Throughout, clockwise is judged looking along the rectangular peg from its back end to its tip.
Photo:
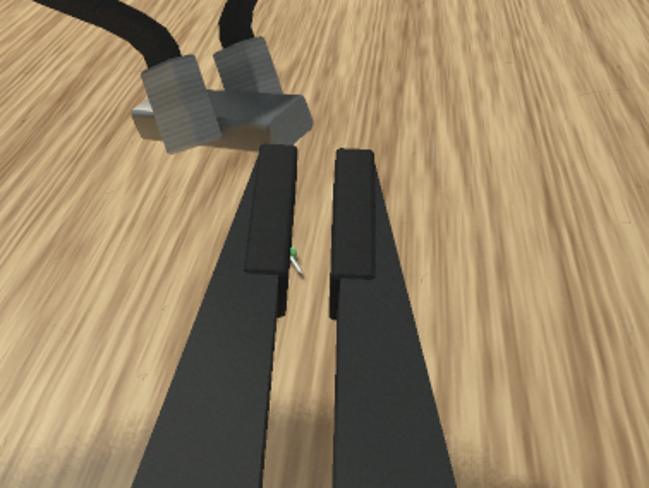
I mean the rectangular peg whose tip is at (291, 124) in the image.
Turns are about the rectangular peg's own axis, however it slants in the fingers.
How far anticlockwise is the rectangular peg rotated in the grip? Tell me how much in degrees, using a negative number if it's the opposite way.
-17
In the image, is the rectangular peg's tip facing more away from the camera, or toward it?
toward
